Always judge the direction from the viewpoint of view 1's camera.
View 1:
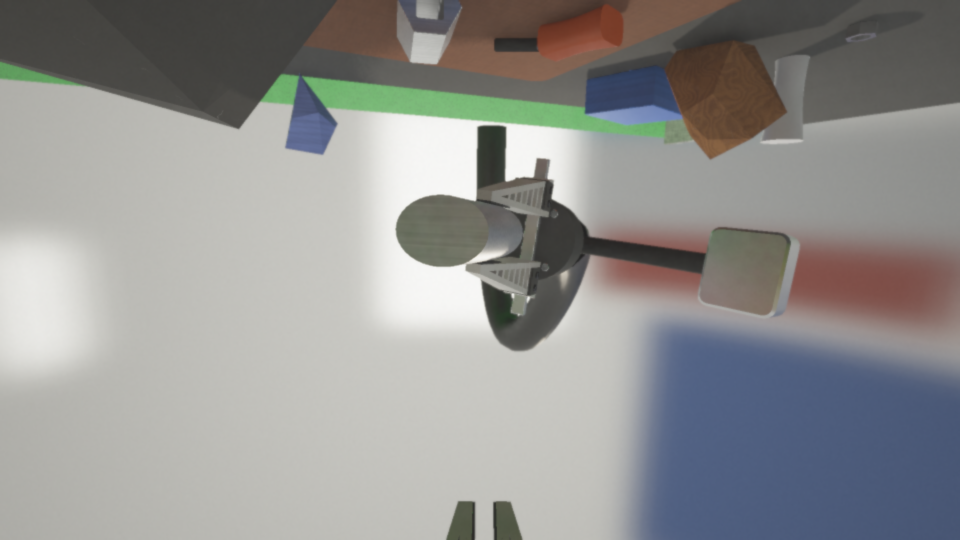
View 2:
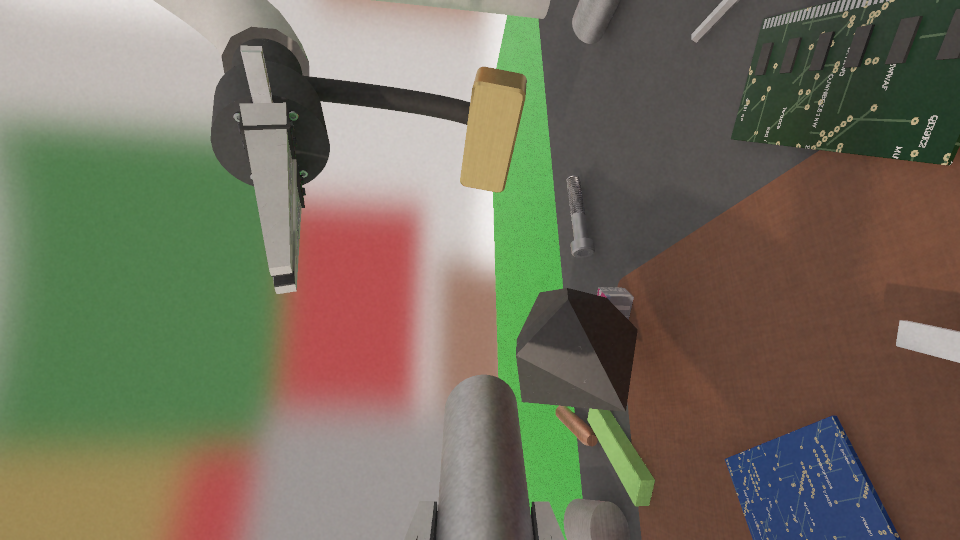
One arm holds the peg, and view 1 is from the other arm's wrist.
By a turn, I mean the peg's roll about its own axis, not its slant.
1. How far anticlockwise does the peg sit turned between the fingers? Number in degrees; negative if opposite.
6.2

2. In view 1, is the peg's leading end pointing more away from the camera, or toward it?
toward
